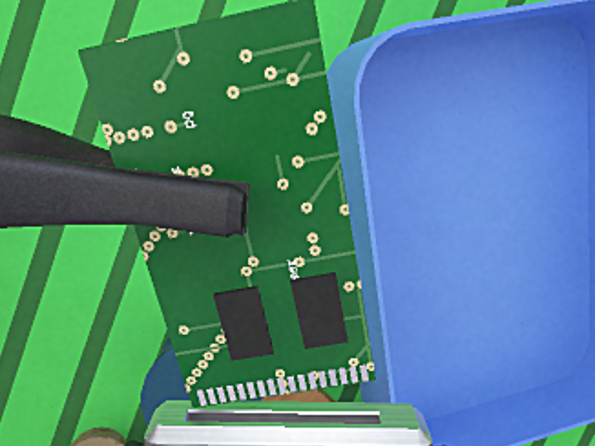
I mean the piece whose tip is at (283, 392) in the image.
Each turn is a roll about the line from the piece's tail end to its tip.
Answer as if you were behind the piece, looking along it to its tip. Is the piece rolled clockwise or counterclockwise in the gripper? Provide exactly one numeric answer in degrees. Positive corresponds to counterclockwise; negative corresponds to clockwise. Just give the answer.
8
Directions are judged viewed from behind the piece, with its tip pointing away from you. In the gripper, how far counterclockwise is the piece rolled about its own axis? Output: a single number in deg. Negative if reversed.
8
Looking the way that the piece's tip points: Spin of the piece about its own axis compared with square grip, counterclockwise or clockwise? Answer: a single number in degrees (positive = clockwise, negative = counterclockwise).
-8
